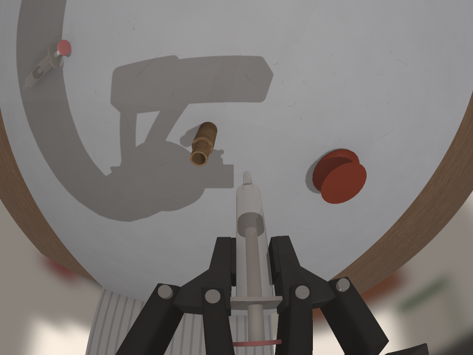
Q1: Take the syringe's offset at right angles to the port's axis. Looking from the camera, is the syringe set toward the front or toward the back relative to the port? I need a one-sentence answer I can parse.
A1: It is set toward the back.
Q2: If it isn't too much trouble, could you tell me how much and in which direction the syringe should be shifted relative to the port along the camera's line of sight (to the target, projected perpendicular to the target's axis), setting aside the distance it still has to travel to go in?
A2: 6.3 mm toward the camera
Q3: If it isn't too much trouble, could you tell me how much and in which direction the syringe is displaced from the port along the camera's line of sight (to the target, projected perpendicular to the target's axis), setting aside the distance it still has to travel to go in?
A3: 6.3 mm away from the camera
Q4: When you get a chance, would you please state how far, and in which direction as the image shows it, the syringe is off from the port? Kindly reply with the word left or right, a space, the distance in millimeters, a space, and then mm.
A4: right 30.5 mm
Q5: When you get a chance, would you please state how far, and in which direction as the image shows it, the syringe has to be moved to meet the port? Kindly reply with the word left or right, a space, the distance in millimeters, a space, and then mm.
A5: left 30.5 mm
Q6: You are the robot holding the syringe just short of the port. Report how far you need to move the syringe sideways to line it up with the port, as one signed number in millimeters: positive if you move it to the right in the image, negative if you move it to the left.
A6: -30.5 mm
